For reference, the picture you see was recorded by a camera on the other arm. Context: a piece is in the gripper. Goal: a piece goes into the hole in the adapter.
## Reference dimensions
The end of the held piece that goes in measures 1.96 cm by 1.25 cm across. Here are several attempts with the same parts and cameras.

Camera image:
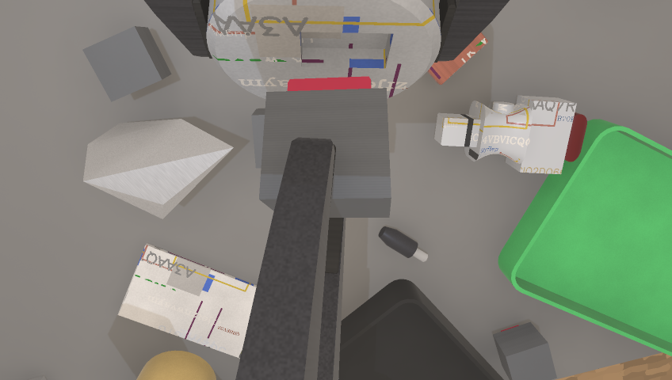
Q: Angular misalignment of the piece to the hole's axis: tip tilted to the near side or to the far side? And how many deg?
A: near side, 7°

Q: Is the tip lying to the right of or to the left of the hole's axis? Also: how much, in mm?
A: left, 3.3 mm

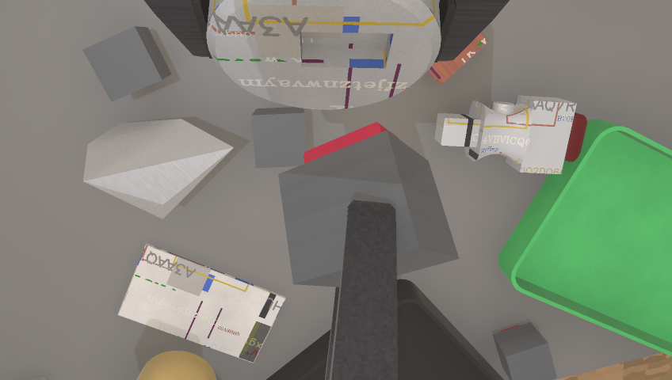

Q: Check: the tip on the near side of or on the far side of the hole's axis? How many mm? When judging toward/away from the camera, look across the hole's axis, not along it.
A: near side, 1.4 mm

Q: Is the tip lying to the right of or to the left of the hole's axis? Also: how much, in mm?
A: right, 1.5 mm

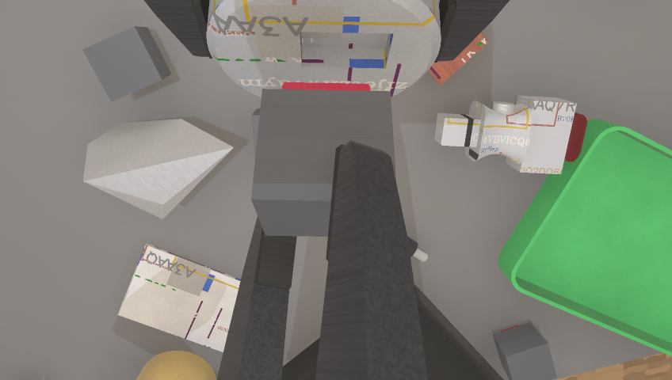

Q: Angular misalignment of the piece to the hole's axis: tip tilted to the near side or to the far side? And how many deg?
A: far side, 1°

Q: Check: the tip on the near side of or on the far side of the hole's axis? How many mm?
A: near side, 4.7 mm

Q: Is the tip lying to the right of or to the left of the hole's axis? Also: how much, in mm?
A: left, 4.5 mm

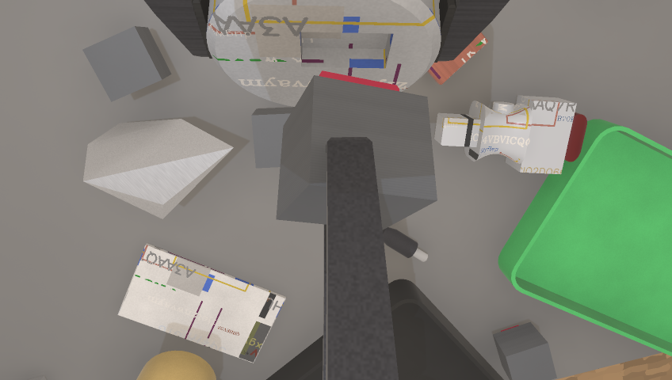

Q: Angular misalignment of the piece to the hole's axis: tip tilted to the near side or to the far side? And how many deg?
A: 0°

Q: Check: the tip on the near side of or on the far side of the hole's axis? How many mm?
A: near side, 1.8 mm

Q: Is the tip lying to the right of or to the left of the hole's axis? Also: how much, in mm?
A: right, 1.4 mm

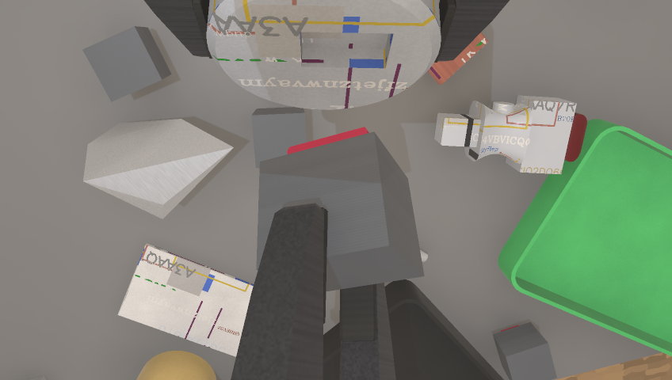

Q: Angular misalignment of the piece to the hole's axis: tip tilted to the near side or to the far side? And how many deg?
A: far side, 5°

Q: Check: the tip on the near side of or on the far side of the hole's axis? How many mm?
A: far side, 0.1 mm

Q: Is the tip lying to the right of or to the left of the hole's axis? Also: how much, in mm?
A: left, 2.1 mm
